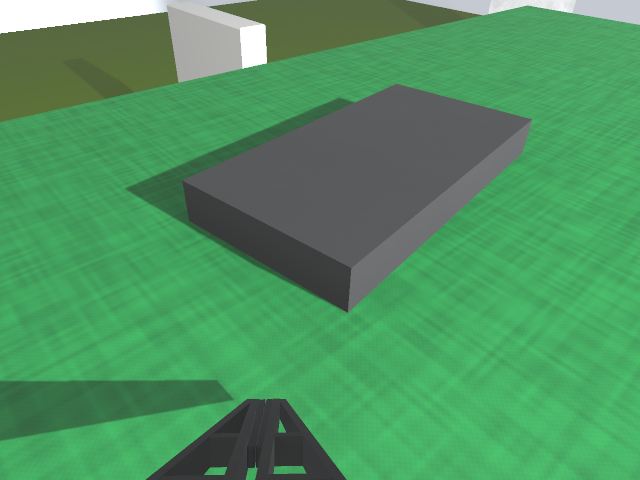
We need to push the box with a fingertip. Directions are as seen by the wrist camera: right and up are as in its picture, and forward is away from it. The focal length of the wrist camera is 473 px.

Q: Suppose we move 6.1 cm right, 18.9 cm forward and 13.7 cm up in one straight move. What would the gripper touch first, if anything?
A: The box

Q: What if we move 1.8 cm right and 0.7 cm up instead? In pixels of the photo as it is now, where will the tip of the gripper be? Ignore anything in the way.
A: [332, 383]
